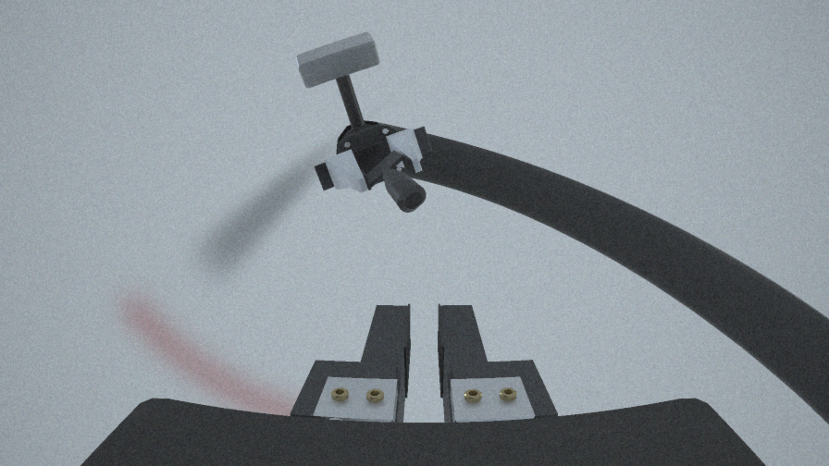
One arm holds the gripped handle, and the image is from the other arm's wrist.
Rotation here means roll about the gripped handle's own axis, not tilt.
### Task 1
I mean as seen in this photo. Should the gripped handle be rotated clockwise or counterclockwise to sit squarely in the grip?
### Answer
Clockwise
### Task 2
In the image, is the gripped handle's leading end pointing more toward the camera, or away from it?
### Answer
Toward
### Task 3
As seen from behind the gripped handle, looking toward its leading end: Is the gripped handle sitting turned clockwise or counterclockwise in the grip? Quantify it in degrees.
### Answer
21.9° clockwise
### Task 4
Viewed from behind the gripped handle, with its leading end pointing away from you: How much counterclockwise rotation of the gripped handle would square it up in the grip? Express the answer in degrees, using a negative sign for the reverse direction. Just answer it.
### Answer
21.9
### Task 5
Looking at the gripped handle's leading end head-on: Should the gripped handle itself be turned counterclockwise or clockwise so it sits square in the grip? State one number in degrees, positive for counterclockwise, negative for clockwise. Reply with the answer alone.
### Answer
-21.9
